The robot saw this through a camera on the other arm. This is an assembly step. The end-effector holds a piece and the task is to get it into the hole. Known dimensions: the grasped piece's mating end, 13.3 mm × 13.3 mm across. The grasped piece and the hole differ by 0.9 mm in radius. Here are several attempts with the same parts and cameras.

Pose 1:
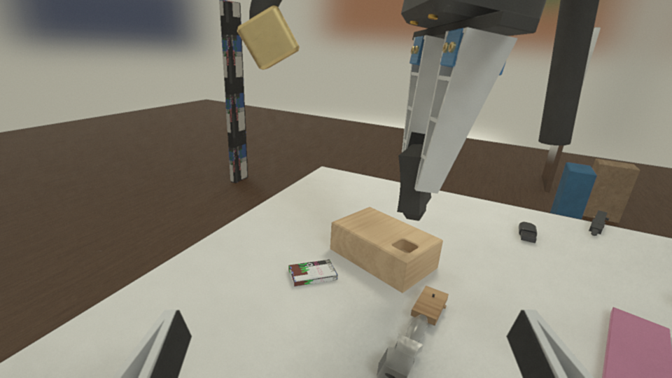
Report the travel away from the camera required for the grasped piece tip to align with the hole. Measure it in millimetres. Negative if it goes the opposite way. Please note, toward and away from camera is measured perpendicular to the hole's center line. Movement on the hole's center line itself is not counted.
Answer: 4.6

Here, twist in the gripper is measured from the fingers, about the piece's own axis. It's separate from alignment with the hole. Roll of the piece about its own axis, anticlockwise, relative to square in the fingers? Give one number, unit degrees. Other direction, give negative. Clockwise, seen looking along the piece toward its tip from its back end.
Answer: -31.6

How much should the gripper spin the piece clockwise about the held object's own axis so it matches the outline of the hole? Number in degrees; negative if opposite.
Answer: 18.8

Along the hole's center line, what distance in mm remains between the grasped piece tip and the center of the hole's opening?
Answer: 25.1 mm

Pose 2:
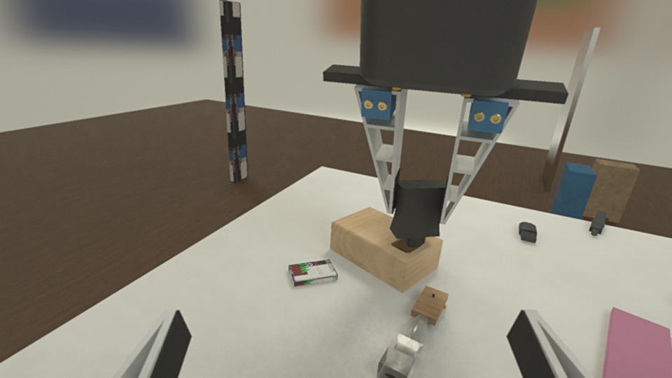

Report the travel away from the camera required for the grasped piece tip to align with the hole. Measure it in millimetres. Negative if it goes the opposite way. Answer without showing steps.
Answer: -3.5

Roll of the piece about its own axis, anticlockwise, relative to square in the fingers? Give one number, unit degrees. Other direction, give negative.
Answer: 30.9

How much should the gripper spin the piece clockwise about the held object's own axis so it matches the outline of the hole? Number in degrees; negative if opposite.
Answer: -33.0

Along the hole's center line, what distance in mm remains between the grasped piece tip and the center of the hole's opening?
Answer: 0.1 mm

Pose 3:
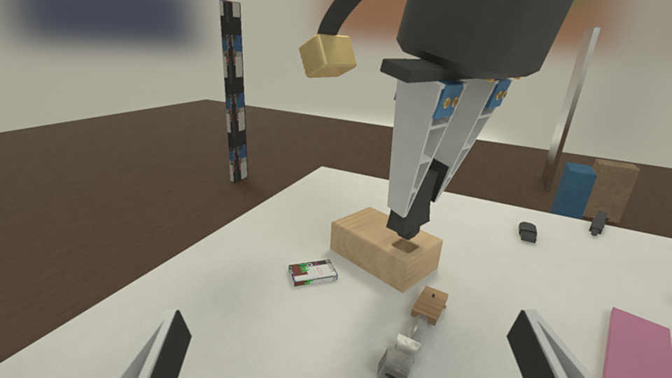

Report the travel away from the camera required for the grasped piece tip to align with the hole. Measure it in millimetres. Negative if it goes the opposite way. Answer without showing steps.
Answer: 0.0

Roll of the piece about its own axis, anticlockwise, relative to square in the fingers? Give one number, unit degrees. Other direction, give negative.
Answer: 0.0

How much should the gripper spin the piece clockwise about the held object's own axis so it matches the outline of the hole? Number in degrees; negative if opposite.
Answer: 0.0

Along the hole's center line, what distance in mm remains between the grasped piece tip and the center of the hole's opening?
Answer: 7.7 mm

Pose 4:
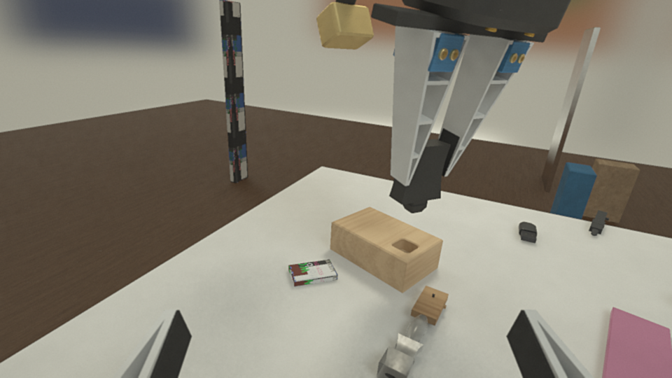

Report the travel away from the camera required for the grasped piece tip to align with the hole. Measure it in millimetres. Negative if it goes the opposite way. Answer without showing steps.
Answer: 1.0

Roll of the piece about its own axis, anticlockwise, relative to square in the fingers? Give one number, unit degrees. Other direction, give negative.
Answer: -9.9

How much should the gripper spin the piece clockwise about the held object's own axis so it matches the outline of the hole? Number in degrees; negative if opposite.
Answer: -18.5

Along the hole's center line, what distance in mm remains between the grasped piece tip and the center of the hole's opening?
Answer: 28.9 mm

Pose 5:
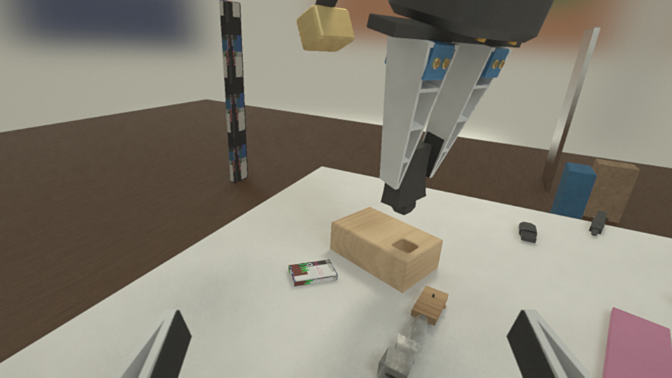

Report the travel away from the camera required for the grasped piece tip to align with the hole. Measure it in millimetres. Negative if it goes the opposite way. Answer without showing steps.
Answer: -1.9

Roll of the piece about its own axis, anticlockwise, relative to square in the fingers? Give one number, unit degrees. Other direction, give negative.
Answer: 1.1

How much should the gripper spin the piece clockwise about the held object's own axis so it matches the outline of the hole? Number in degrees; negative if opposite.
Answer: -1.2

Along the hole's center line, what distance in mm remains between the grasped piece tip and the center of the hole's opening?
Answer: 25.2 mm

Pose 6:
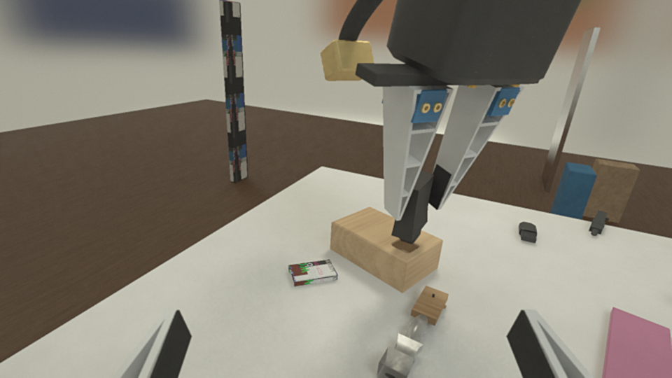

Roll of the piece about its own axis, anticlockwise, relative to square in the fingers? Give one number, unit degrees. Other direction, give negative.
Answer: 27.2

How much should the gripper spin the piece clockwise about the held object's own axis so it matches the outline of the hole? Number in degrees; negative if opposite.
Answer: 14.2

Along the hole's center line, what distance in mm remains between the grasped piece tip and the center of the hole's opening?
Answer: 4.9 mm

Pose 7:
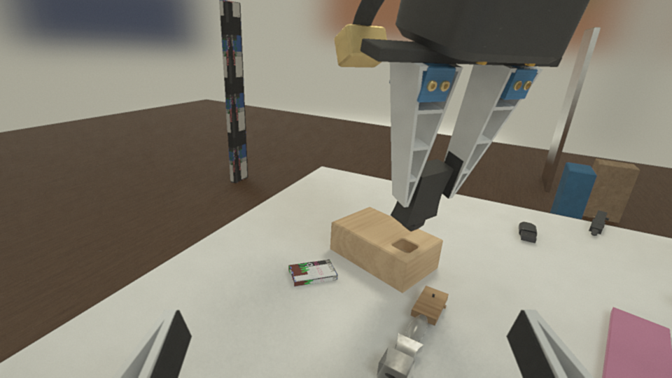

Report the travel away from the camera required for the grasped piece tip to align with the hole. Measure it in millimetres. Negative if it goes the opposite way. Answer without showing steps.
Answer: 1.0

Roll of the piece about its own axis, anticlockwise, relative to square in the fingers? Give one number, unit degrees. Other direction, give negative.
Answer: 10.4

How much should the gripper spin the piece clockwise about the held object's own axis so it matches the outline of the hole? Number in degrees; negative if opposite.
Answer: -6.4

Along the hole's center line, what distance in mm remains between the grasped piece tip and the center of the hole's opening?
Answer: 16.0 mm

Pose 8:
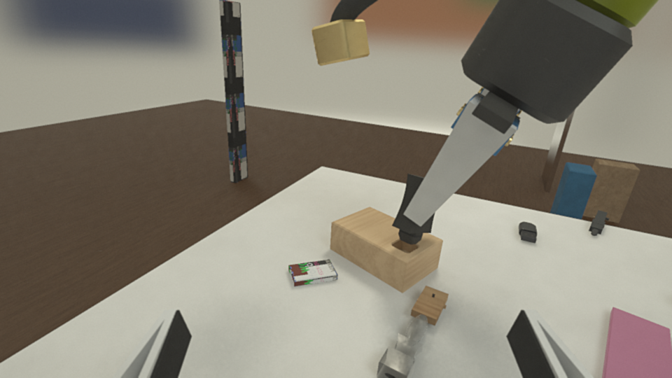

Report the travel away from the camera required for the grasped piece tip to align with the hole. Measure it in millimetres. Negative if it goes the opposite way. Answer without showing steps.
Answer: 1.1

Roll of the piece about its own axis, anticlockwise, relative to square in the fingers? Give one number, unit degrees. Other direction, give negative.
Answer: -16.7

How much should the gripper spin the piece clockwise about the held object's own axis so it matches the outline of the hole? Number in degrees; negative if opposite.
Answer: 1.7

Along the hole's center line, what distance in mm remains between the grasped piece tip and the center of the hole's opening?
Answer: 3.6 mm
